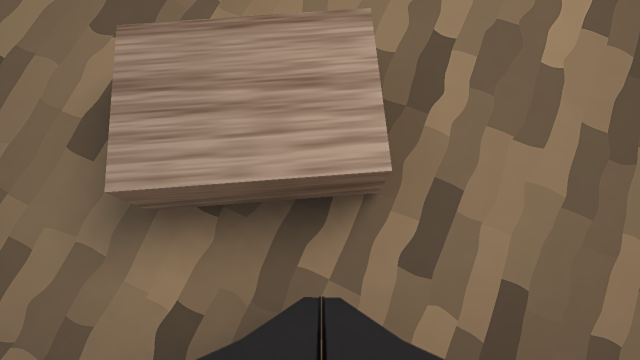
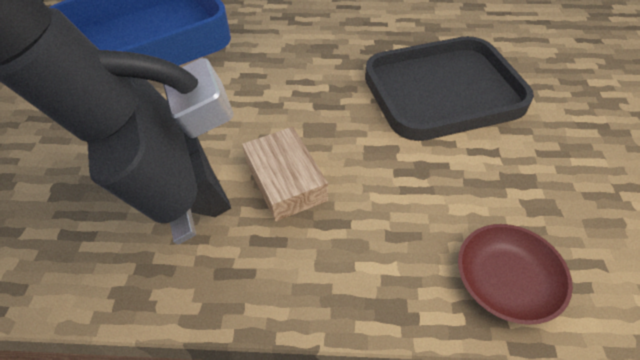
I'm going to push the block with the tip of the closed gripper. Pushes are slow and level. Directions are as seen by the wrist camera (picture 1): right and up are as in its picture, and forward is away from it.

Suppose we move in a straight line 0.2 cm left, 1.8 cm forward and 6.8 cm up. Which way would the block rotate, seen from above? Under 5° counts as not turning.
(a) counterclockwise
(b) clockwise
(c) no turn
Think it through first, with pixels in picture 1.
The push goes from (321, 324) to (316, 86).
In picture 1, it goes mostly up.
The center of mass is at (254, 113).
The push's line passes right of the center of mass.
Pushing up, right of the center of mass, turns it counterclockwise.
Answer: a
